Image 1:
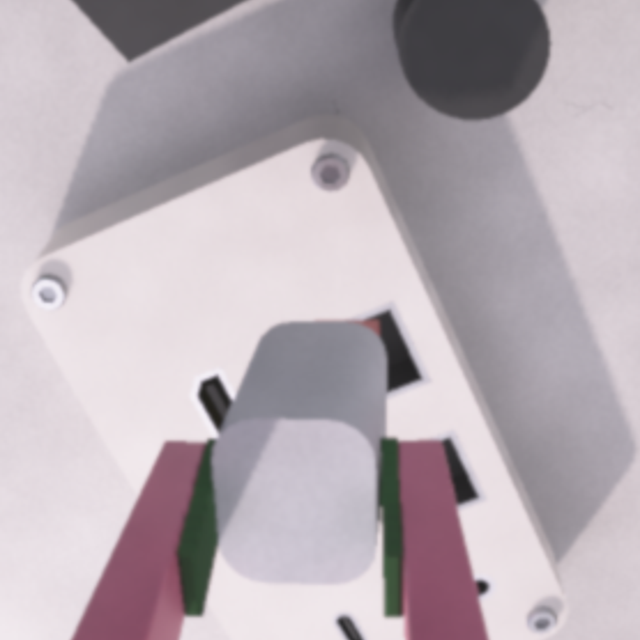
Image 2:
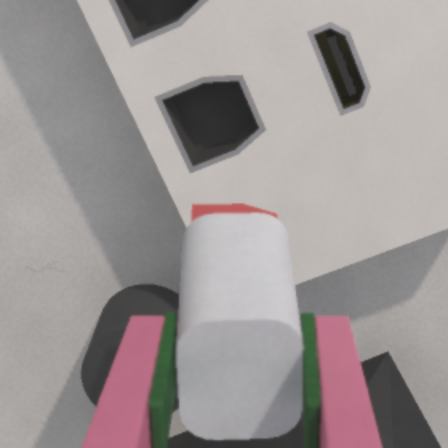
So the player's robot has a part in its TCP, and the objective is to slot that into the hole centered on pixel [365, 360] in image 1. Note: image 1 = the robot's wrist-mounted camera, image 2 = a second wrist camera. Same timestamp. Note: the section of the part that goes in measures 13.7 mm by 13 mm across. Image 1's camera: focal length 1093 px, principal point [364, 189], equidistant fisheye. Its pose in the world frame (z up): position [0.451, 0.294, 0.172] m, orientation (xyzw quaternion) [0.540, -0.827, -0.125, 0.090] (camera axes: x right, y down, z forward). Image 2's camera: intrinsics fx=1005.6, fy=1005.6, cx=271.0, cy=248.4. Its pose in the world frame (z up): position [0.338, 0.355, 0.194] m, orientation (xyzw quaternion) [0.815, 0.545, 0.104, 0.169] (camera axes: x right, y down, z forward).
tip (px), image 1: [328, 365]
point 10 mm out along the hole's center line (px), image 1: [366, 390]
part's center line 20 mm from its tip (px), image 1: [313, 427]
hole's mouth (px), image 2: [213, 119]
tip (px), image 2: [235, 238]
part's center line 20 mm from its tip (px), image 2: [237, 303]
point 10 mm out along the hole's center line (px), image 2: [209, 134]
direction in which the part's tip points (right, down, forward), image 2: [-0.05, -0.48, 0.88]
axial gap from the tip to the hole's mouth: 26.3 mm
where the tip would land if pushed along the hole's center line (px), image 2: [242, 185]
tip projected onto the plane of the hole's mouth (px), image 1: [330, 288]
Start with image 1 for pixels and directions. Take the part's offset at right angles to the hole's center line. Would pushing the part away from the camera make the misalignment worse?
No
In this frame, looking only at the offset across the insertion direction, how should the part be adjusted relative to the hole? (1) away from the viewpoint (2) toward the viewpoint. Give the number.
1
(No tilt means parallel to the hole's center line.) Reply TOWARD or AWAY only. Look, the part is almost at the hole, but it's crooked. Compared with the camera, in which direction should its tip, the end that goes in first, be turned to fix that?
TOWARD
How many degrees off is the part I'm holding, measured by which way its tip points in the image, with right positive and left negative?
4°
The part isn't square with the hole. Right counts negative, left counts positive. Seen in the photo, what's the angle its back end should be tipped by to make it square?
-4°
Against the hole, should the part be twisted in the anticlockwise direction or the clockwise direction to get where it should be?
anticlockwise
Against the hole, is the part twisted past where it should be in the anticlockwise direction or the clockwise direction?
clockwise
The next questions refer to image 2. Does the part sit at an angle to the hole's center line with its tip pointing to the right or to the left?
left
